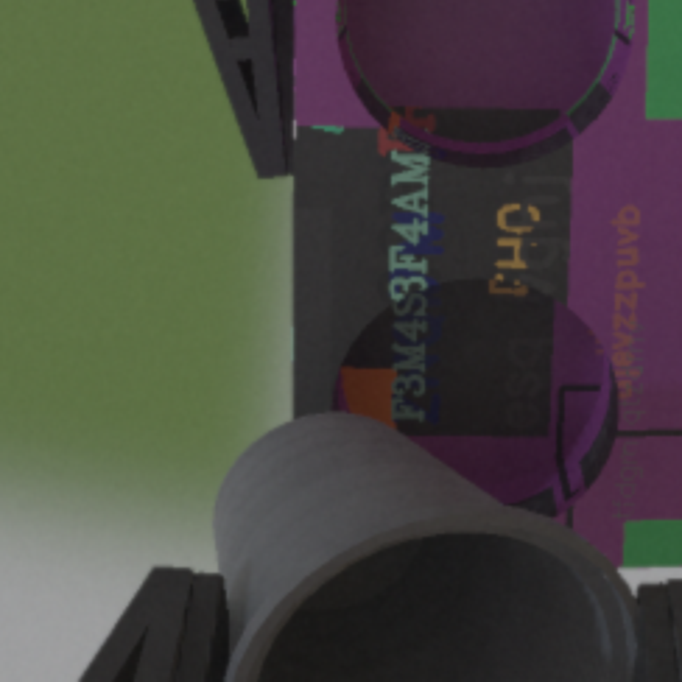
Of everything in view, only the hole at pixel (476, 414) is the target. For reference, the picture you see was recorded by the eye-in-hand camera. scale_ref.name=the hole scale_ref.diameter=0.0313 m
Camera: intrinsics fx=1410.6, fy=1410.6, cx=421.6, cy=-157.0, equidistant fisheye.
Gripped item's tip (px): [326, 516]
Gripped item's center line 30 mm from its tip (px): [413, 656]
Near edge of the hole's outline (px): [485, 278]
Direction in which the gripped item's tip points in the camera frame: [-0.30, 0.04, 0.95]
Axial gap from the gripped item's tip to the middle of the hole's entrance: 12 mm
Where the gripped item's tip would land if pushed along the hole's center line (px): [334, 471]
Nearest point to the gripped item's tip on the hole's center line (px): [479, 456]
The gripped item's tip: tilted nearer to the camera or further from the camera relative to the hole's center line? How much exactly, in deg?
Further, 1 degree
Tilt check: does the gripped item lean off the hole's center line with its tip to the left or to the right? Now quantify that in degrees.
Left, 18 degrees
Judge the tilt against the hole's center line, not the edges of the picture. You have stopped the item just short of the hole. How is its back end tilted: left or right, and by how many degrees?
Right, 18°
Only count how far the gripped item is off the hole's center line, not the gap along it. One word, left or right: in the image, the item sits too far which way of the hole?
left
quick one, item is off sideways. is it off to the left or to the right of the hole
to the left
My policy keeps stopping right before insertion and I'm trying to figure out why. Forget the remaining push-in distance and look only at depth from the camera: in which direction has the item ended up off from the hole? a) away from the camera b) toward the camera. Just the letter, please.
a
